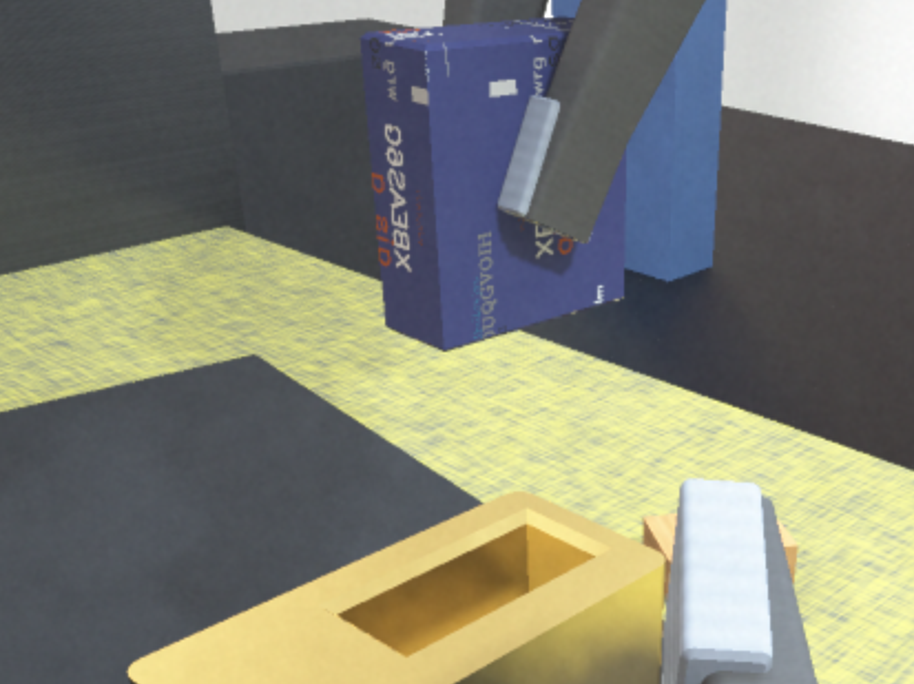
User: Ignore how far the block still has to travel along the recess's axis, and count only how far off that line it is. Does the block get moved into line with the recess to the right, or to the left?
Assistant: left

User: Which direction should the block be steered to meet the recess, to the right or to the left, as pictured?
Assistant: It should be steered to the left.

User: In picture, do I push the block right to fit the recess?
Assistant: No

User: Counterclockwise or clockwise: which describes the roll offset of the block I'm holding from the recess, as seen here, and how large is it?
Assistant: Clockwise, 2°.

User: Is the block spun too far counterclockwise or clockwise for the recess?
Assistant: Clockwise

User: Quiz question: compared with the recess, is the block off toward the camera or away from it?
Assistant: Away from it

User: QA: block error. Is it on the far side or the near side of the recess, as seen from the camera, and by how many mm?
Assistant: Far side, 19.2 mm
